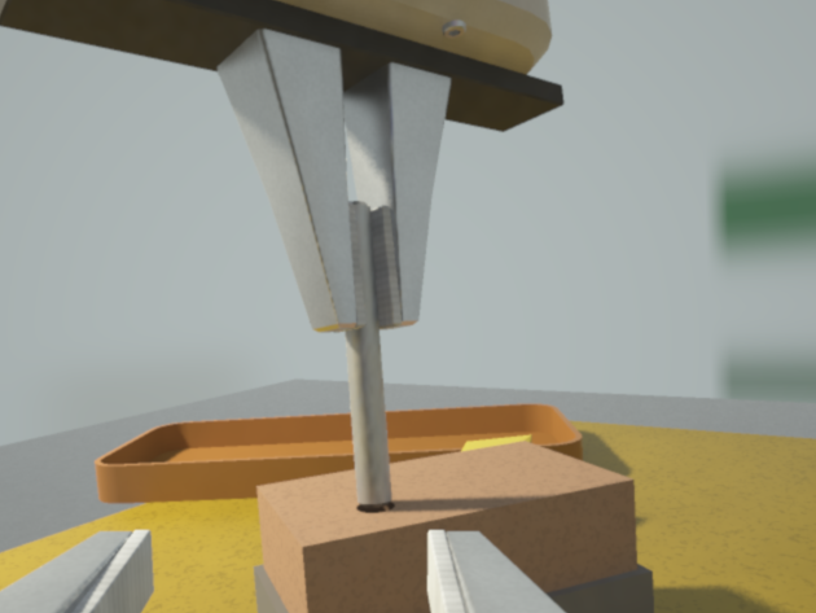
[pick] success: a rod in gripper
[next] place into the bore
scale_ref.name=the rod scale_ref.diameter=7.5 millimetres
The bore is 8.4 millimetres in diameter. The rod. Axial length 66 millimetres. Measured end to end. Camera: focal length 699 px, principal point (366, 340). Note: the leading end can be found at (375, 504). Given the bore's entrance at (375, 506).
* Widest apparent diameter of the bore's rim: 39 px
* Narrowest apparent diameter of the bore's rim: 13 px
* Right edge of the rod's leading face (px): (388, 503)
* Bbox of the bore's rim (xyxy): [356, 500, 394, 513]
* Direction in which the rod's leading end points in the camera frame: [0.07, 1.00, -0.02]
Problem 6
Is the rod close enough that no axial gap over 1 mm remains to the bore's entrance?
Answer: Yes
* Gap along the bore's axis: 0.4 mm
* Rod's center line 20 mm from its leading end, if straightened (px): (368, 413)
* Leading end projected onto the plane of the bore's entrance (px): (375, 506)
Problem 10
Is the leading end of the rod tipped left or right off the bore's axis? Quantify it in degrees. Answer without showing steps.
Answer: 0°
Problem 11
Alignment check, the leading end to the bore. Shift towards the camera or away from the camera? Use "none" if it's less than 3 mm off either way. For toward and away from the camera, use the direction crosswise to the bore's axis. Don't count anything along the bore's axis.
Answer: none
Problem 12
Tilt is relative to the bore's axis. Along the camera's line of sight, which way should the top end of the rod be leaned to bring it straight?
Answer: Toward the camera
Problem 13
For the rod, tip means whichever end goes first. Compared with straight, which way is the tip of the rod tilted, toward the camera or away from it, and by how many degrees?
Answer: Toward the camera, 6°
